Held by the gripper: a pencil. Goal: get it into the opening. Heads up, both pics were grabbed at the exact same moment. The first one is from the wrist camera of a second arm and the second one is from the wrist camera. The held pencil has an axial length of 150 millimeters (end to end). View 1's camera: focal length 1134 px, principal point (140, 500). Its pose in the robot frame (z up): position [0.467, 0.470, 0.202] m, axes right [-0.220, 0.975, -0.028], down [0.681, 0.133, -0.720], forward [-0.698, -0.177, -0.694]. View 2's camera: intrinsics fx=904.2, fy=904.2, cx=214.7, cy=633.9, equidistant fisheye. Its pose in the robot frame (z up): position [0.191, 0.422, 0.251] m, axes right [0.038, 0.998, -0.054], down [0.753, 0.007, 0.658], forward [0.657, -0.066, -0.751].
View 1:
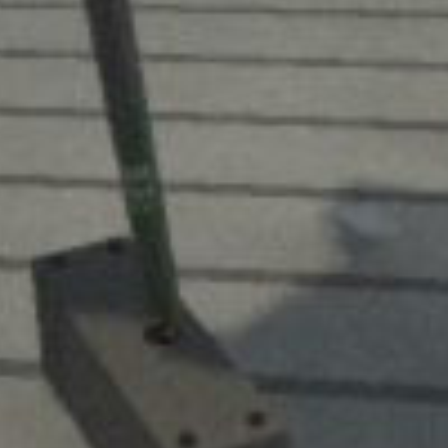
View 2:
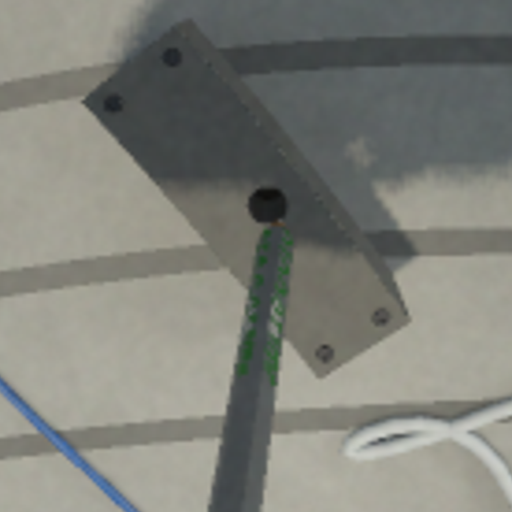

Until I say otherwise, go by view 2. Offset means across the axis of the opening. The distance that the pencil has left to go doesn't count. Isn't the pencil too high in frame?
No

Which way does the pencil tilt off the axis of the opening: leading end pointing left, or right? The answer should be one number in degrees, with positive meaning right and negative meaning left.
4

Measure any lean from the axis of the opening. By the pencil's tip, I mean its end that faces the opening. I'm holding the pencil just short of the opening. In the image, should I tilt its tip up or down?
Down

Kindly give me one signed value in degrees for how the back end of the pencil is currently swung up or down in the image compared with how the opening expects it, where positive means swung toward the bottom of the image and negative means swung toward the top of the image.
+12°
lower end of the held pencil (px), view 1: (169, 334)
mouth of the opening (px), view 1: (161, 333)
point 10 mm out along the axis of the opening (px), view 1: (160, 299)
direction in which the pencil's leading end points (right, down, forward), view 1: [0.15, 0.57, 0.81]
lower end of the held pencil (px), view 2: (279, 220)
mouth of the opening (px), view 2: (268, 205)
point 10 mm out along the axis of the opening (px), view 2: (268, 216)
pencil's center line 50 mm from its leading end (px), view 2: (261, 338)
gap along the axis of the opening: 0.0024 m
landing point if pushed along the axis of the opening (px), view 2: (279, 218)
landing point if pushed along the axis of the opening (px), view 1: (169, 342)

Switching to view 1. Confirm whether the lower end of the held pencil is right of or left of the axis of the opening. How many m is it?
right, 0.0019 m
